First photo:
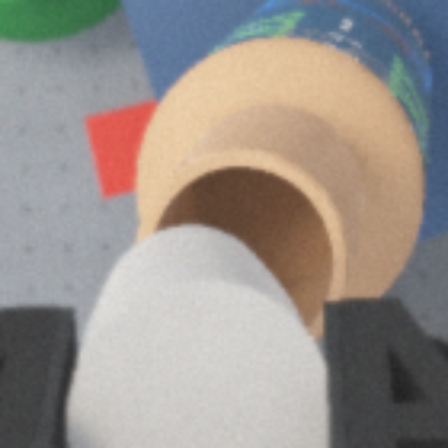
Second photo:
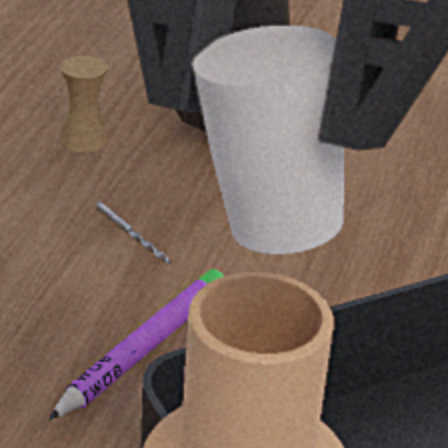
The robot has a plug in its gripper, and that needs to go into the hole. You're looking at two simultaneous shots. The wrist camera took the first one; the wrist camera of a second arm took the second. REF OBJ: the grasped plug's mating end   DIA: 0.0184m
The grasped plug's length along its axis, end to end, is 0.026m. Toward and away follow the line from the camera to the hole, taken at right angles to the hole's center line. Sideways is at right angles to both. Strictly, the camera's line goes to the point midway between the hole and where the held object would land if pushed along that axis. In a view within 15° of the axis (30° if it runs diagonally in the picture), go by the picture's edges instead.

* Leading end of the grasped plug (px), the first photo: [188, 317]
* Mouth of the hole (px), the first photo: [241, 260]
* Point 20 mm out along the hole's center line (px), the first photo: [210, 322]
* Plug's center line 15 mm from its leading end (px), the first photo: [195, 370]
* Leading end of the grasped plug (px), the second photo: [287, 223]
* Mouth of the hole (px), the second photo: [261, 313]
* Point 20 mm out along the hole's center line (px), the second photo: [272, 203]
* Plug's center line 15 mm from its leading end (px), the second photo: [275, 129]
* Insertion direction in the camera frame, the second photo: [-0.07, 0.81, 0.59]
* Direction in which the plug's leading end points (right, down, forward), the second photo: [0.13, 0.84, 0.52]
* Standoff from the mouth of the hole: 17 mm
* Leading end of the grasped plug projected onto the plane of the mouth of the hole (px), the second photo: [277, 317]
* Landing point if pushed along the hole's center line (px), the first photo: [217, 264]
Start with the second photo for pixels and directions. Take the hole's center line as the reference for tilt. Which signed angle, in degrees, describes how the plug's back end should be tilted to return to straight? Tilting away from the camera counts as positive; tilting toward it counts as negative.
-4°
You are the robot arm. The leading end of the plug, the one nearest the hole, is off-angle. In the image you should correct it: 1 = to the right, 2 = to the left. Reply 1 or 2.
2
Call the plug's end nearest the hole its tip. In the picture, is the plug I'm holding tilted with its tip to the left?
No
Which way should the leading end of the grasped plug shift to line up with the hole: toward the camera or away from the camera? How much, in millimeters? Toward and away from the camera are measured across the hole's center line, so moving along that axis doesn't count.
1 mm away
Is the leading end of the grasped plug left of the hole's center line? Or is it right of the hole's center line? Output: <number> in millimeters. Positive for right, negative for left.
2
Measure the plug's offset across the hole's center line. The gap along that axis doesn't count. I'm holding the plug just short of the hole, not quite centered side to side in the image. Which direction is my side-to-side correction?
Leftward.
